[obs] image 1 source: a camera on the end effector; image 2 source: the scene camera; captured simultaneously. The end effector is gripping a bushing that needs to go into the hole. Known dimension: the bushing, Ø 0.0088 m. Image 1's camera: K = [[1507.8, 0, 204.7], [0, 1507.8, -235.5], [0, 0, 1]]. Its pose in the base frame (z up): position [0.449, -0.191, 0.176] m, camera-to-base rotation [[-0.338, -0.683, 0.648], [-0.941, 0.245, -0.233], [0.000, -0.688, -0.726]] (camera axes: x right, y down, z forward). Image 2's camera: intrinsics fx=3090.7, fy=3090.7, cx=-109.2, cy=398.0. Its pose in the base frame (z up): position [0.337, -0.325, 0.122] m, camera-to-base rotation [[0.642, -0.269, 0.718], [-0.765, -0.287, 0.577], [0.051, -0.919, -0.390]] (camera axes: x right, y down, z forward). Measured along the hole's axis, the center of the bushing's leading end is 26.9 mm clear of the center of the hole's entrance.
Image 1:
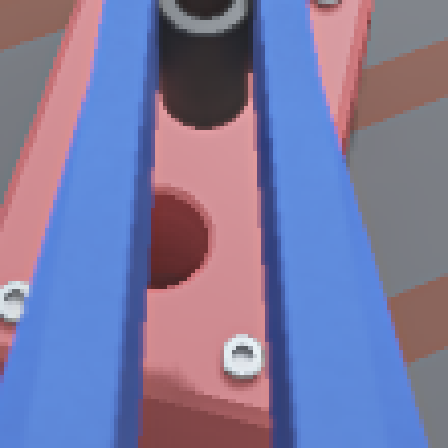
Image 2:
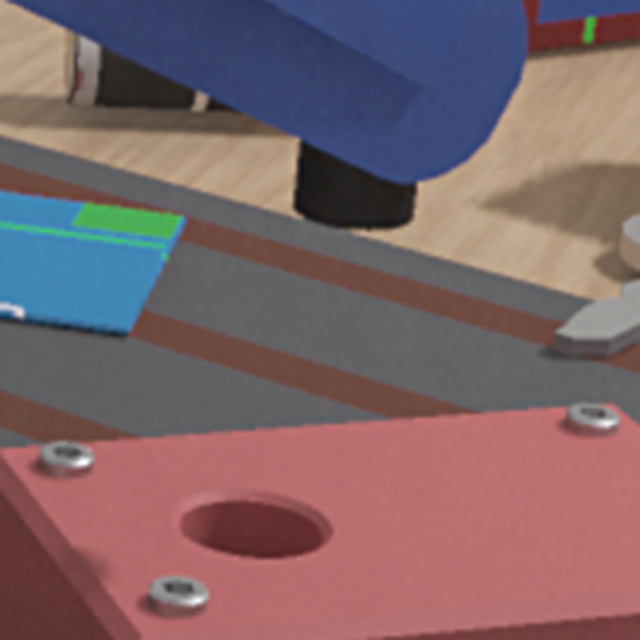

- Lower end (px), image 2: (352, 210)
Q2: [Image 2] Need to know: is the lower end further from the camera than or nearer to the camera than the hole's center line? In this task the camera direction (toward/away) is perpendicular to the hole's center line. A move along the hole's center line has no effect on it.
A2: Nearer
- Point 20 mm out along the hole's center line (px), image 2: (277, 279)
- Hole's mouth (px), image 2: (251, 523)
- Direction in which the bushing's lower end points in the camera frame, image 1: [0.00, 0.69, 0.73]
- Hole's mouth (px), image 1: (157, 237)
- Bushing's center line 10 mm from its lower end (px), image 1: (205, 31)
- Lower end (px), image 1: (205, 89)
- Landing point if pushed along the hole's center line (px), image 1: (205, 220)
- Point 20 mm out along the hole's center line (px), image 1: (152, 144)
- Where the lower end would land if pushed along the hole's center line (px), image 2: (314, 545)
